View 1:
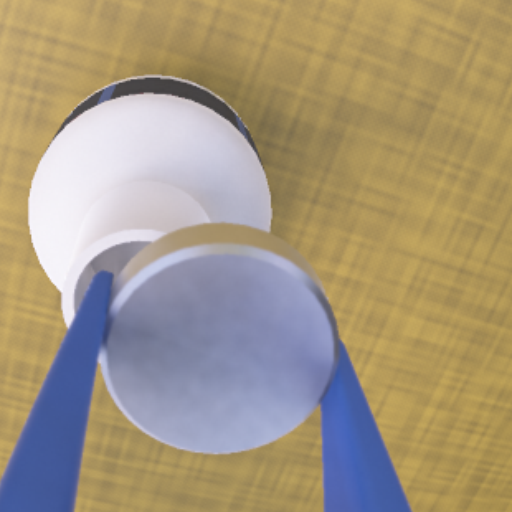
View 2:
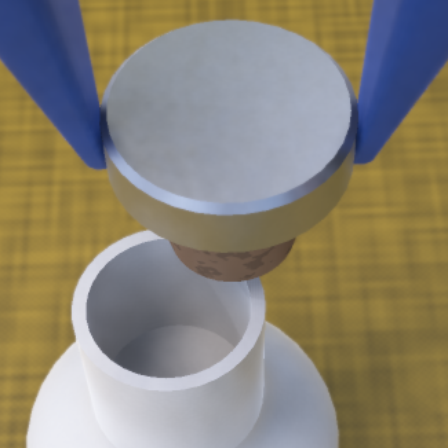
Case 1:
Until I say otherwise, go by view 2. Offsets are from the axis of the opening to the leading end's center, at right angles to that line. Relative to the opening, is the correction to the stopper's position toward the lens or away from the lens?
Toward the lens
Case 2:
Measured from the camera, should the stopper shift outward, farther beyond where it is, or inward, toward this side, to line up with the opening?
Inward
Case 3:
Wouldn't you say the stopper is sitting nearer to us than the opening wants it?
No
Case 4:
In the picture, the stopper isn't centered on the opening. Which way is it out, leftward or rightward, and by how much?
Rightward, 9.8 mm
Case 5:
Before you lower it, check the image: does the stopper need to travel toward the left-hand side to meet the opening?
Yes
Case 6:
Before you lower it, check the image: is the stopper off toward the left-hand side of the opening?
No
